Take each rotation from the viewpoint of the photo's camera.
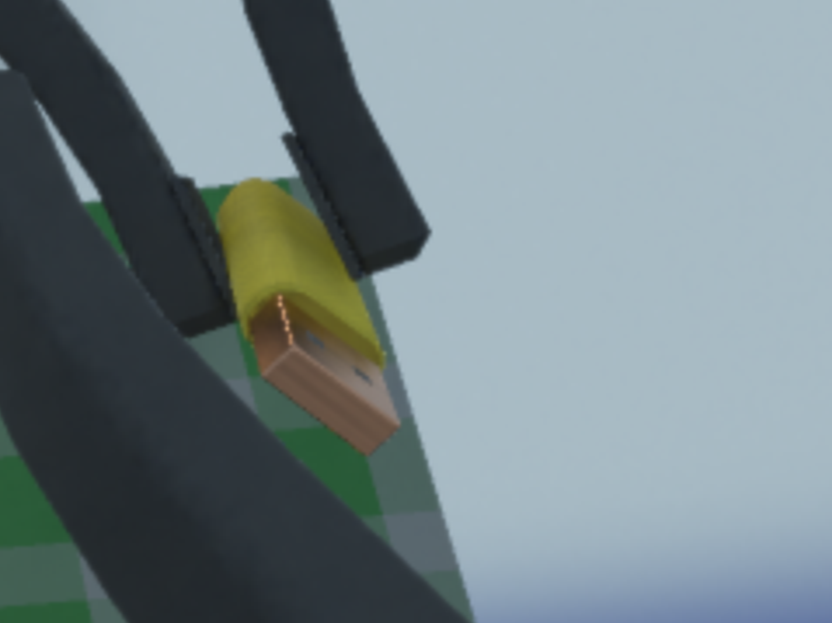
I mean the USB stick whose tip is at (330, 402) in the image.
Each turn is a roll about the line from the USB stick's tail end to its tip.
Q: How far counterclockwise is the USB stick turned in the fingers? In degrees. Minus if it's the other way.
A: 25.6
